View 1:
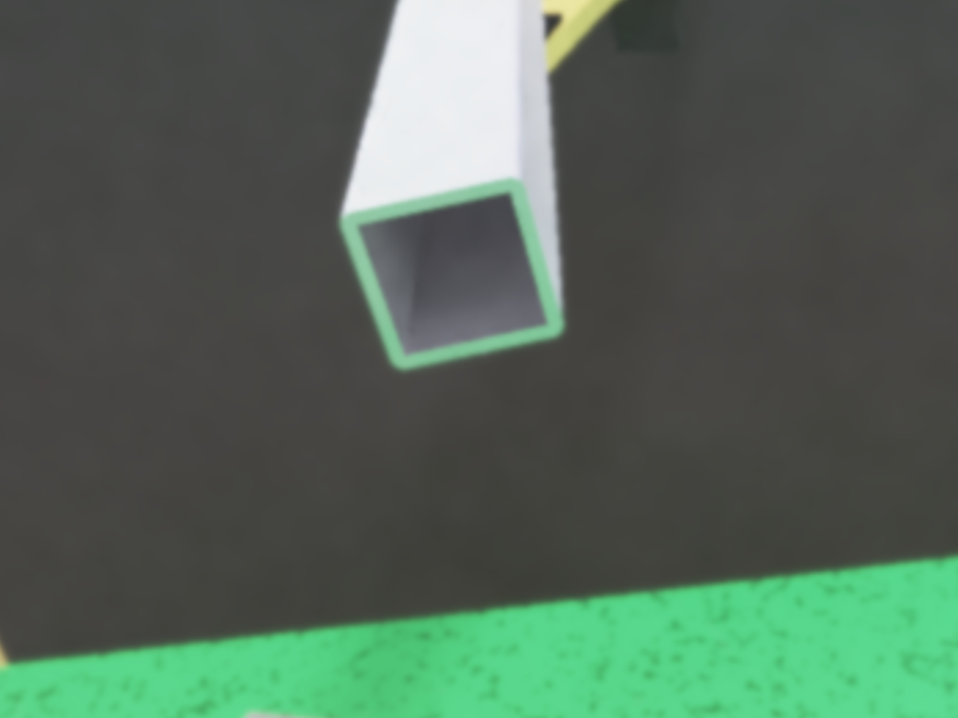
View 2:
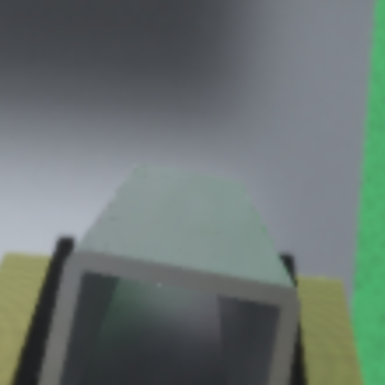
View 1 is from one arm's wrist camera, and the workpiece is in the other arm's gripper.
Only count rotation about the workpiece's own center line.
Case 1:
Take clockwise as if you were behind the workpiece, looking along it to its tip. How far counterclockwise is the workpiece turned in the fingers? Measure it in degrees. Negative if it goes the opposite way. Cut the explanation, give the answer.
-5
